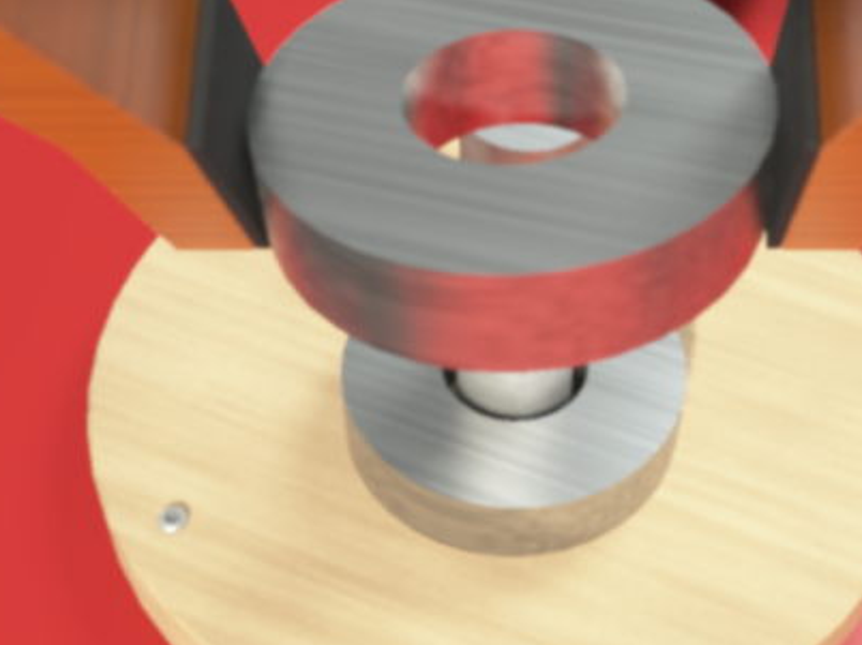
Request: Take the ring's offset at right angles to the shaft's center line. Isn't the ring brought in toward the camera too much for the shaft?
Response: Yes
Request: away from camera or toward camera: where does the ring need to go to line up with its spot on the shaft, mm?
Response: away from camera, 30.3 mm
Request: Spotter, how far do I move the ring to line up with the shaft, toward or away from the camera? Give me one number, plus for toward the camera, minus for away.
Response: -30.3 mm
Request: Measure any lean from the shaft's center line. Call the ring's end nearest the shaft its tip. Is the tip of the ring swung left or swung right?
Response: It's swung right.
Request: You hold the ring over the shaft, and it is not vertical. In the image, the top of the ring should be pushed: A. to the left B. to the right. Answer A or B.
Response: B
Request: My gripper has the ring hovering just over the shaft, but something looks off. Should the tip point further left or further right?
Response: Further left.
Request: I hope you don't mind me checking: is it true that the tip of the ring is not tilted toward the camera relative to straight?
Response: No
